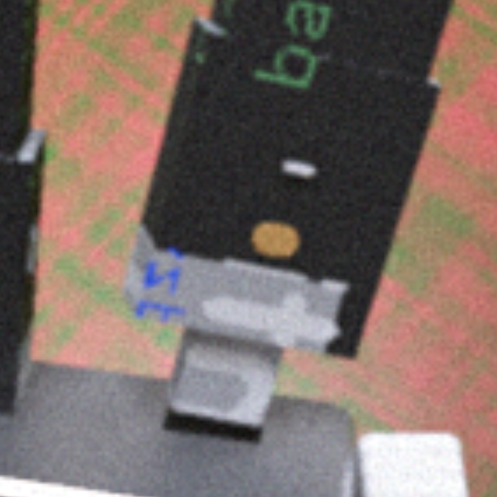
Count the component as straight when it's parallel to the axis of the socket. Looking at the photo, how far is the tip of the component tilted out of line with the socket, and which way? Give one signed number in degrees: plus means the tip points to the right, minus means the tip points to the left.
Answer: -8°

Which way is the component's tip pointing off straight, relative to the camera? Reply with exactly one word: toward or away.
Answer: toward

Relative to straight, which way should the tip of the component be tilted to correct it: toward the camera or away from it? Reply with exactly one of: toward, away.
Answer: away
